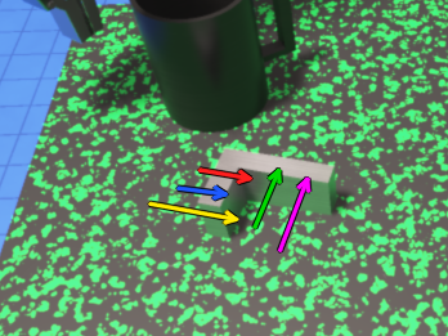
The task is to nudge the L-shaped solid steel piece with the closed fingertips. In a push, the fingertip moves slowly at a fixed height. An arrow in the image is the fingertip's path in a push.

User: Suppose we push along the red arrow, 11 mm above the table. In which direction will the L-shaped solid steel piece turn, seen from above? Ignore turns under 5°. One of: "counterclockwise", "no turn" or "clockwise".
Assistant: clockwise
